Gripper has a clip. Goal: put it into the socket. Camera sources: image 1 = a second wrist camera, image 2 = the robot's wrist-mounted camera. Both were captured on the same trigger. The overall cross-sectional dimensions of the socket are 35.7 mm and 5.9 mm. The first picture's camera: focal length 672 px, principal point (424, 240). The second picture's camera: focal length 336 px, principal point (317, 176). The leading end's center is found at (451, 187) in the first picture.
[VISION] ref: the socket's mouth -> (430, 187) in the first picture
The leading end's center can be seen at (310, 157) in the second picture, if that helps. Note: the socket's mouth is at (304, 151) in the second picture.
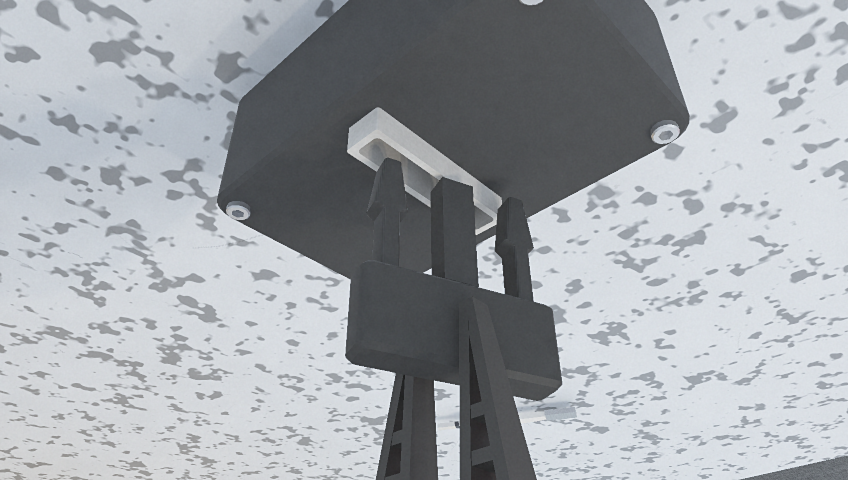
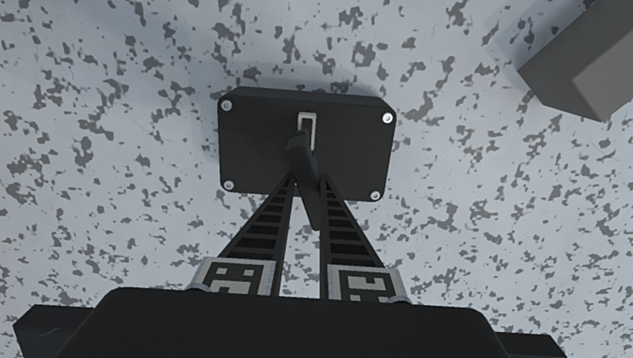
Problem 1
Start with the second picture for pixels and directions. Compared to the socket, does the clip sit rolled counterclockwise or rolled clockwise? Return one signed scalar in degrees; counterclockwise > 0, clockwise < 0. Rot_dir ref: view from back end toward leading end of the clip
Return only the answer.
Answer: +21

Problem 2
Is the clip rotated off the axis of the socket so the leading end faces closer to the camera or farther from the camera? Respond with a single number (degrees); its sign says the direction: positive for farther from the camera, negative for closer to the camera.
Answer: 0

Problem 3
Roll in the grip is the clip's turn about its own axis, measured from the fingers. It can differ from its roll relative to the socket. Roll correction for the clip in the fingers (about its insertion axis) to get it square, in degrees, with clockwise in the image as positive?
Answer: 21°

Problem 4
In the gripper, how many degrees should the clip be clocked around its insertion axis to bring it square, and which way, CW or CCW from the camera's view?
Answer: 21° CW

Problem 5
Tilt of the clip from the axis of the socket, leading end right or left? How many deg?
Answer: 0°

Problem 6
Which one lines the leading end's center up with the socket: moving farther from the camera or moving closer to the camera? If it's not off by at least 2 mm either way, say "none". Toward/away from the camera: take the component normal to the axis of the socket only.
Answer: Closer

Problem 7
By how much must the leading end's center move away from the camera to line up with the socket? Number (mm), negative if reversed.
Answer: -2.8

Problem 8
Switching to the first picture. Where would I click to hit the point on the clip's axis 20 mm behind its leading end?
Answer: (454, 268)

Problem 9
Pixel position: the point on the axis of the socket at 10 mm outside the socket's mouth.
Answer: (430, 226)

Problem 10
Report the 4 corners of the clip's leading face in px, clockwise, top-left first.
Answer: (386, 156), (523, 200), (510, 215), (375, 173)

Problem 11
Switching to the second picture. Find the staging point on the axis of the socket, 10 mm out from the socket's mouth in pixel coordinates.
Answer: (304, 158)

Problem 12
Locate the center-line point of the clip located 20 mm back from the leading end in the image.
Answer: (310, 171)

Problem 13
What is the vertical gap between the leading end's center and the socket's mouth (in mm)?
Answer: 0.2

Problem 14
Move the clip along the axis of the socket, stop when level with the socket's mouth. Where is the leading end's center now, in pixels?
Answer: (310, 157)

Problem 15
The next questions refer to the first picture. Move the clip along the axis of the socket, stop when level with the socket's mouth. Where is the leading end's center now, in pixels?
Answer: (451, 186)

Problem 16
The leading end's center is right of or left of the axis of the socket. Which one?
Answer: Right

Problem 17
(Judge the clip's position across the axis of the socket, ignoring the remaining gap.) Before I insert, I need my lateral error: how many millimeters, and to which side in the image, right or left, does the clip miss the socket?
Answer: 4.4 mm, right
